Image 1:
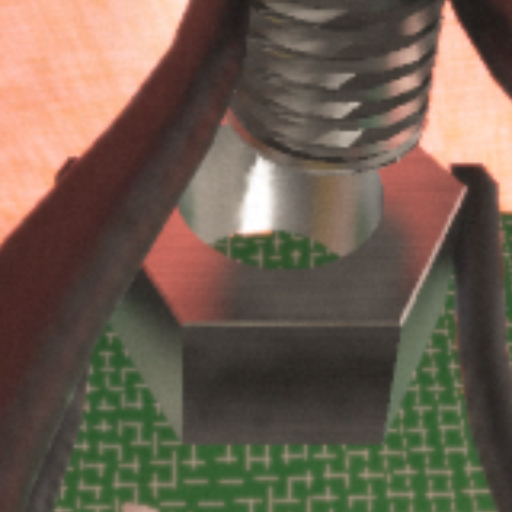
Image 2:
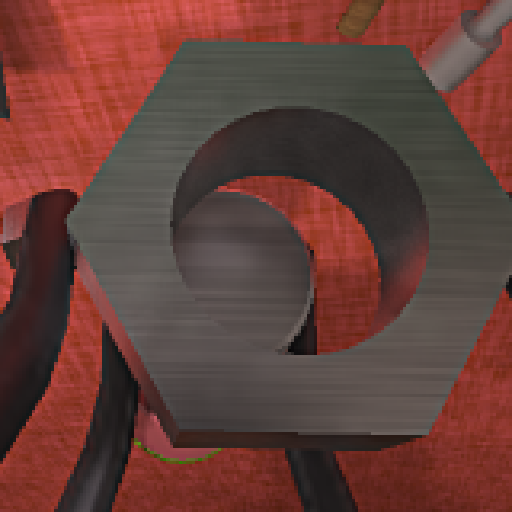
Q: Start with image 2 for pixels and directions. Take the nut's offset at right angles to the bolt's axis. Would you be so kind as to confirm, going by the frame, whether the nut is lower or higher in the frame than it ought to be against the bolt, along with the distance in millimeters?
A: Lower, 2.2 mm
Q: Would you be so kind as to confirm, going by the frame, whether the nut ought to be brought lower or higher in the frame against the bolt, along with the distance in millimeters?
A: Higher, 2.2 mm
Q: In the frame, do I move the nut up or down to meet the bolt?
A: up
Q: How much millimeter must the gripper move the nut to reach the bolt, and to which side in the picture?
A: 4.0 mm to the left
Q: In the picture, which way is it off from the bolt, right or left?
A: right
